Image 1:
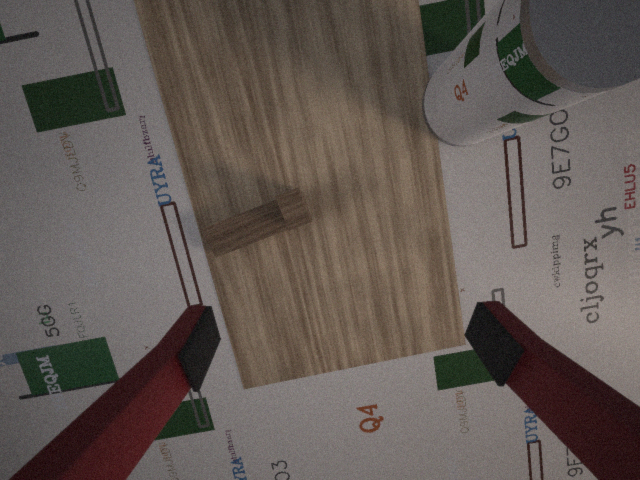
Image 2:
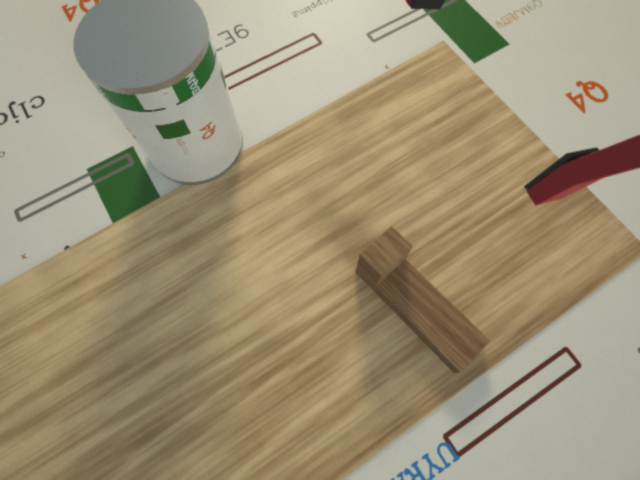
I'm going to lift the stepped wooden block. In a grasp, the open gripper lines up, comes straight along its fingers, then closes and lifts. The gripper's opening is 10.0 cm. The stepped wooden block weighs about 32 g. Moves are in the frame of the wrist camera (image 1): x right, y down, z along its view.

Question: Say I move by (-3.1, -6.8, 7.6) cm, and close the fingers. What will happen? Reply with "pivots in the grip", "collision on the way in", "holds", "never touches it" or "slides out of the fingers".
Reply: never touches it

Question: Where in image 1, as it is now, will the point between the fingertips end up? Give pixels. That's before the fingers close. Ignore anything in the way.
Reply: (289, 188)

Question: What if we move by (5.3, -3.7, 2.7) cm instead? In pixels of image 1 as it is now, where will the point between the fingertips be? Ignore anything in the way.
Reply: (442, 229)

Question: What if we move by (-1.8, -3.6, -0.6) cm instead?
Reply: (298, 227)

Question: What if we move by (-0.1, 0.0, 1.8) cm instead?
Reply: (338, 308)

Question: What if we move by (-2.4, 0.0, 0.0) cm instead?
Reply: (282, 320)

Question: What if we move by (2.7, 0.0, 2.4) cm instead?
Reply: (394, 304)

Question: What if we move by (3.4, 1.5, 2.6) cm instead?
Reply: (405, 333)

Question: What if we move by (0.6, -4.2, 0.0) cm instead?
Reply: (359, 213)

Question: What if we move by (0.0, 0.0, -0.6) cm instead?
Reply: (345, 326)
